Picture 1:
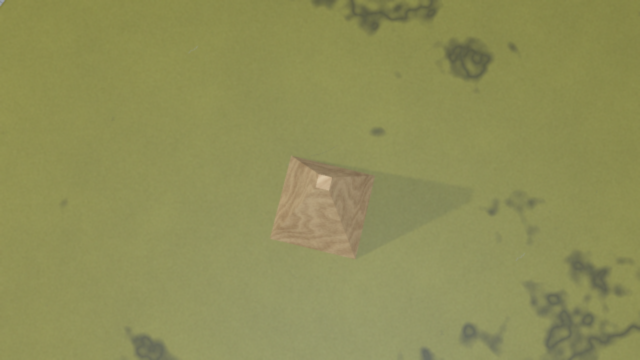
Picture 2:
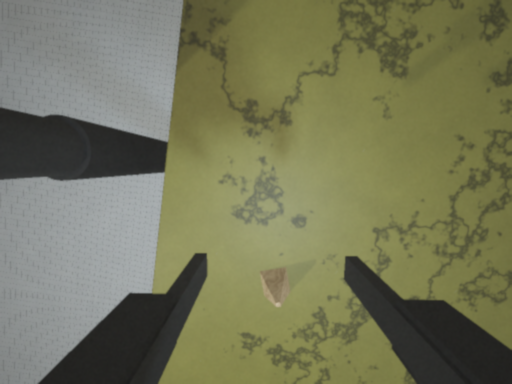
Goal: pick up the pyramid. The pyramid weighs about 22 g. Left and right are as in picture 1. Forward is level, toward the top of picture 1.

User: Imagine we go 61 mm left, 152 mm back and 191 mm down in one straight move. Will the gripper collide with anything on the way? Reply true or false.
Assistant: false
